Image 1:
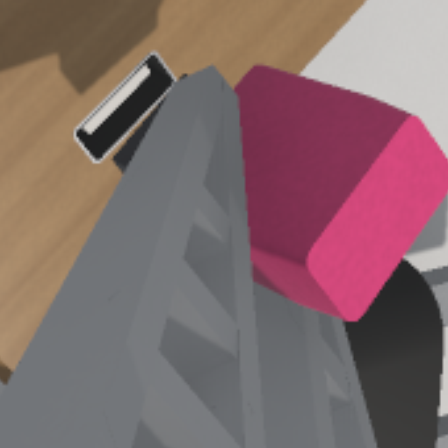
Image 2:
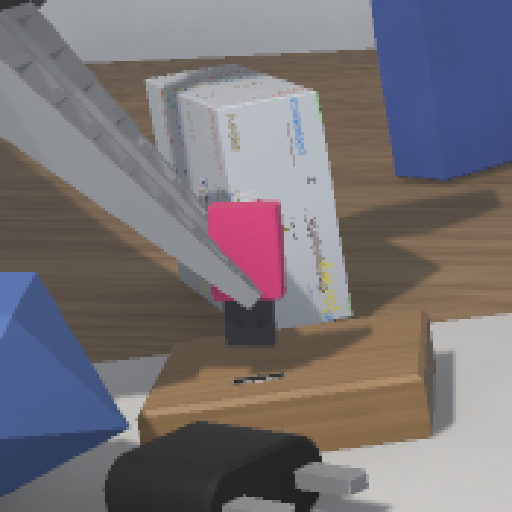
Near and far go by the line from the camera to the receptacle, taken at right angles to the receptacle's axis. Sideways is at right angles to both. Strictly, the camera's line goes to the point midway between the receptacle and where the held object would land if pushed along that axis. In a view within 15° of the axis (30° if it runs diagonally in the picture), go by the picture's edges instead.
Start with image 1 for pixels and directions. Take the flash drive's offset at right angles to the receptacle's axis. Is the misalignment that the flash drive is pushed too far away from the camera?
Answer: No

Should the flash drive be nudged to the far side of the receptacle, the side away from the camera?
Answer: Yes

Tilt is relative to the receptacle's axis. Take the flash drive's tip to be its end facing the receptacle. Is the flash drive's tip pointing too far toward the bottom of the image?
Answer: Yes

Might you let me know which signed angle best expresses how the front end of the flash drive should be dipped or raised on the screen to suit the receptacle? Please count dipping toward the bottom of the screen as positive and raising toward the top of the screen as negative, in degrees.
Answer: -7°
